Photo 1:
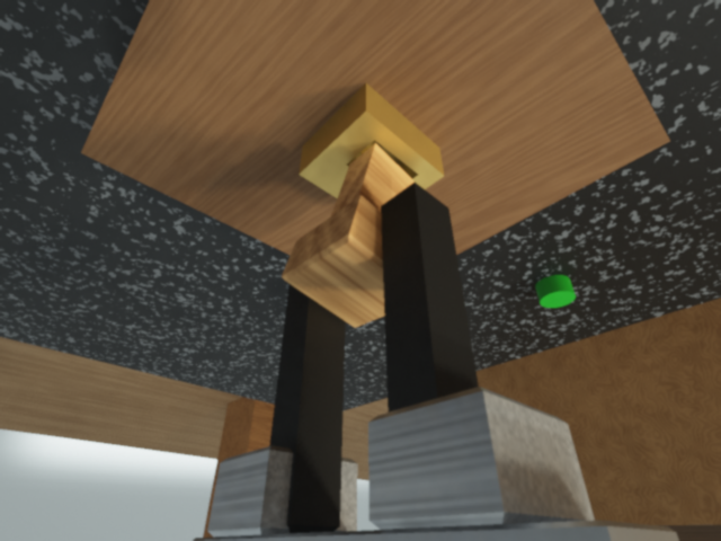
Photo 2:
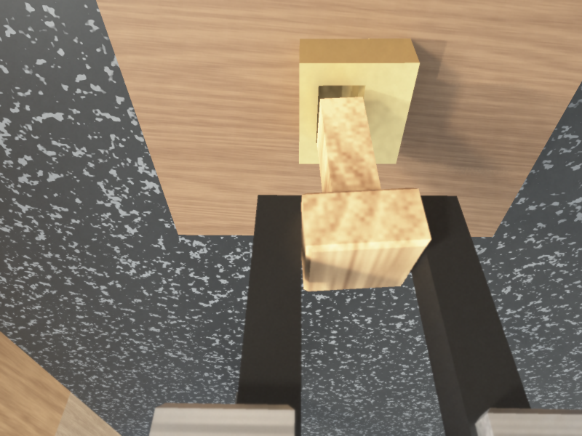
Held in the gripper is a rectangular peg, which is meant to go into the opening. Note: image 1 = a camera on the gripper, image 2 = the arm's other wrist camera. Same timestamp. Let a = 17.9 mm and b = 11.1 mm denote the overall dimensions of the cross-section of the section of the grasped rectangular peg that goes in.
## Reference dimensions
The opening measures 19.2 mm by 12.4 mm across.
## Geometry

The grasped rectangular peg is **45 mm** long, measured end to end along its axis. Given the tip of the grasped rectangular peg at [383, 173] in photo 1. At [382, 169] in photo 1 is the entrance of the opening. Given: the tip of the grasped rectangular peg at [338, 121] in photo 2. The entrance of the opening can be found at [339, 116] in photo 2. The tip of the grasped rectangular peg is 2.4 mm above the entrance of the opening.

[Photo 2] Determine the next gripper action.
Swing the rectangular peg's tail end 2° left and 12° to the near side, pivoting on its tip. Then guide it straight in.
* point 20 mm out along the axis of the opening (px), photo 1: [385, 218]
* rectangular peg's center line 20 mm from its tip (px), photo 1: [371, 218]
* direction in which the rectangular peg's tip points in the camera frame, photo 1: [0.20, -0.75, 0.63]
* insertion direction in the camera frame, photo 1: [0.00, -0.82, 0.57]
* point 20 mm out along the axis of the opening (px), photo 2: [343, 163]
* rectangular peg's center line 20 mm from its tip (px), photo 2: [347, 180]
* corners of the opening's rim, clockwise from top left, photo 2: [318, 85], [365, 85], [357, 143], [316, 143]
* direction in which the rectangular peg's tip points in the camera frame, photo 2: [-0.06, -0.87, 0.49]
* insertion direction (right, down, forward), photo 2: [0.02, -0.75, 0.66]
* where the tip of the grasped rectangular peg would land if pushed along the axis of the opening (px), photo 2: [337, 116]
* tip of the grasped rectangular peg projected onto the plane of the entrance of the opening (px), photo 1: [383, 168]
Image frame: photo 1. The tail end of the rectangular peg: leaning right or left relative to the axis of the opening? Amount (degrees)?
11° left
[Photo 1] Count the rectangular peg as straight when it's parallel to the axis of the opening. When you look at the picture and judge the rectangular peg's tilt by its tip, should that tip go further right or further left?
The tip should go further left.
